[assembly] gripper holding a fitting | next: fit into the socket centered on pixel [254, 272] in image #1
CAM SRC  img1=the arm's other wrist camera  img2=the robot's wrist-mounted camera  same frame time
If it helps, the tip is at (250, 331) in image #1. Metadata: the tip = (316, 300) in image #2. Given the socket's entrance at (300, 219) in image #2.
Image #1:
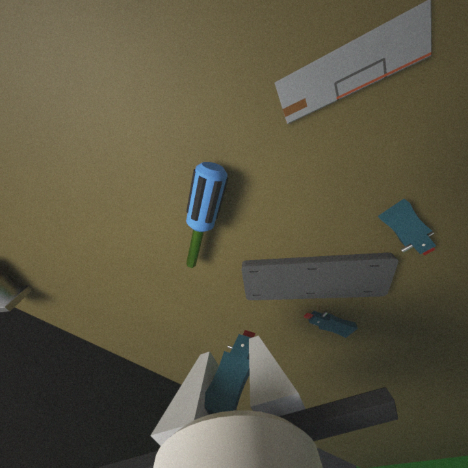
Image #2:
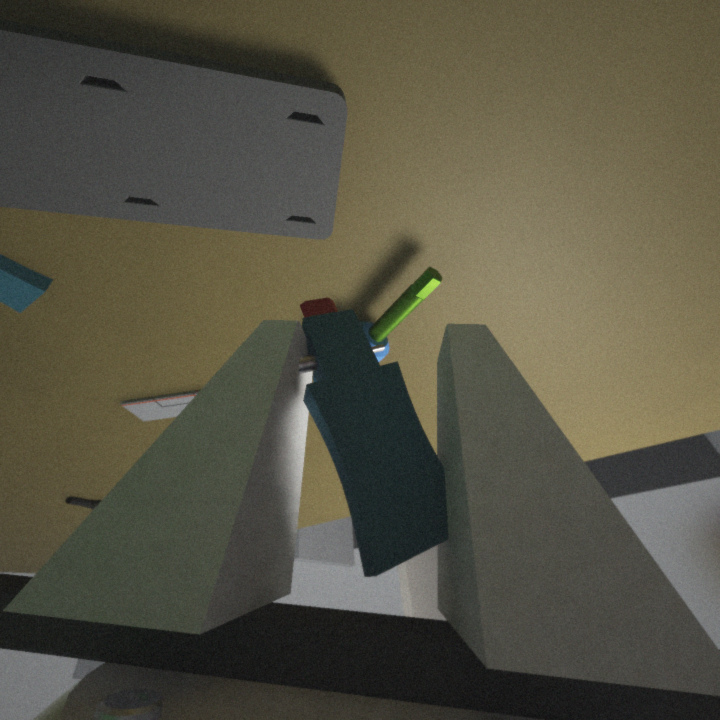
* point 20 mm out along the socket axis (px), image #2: (299, 258)
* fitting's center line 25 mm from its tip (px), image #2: (360, 402)
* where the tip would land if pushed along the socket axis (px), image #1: (251, 280)
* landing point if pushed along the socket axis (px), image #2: (314, 190)
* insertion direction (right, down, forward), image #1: [0.08, -0.55, 0.83]
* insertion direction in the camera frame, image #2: [-0.09, -0.79, 0.60]
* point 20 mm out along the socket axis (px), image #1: (254, 290)
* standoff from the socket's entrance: 47 mm
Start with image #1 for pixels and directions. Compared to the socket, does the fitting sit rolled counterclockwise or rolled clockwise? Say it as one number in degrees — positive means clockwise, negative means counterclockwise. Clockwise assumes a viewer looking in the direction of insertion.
1
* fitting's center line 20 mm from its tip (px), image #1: (238, 359)
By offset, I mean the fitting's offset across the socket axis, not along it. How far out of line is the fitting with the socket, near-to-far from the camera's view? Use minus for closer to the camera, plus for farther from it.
+10 mm
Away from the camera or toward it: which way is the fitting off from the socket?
away
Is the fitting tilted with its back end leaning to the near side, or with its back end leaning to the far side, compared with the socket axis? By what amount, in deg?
4° to the near side
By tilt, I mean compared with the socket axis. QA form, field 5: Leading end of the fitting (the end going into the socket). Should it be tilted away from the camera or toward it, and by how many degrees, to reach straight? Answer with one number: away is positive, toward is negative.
-4°
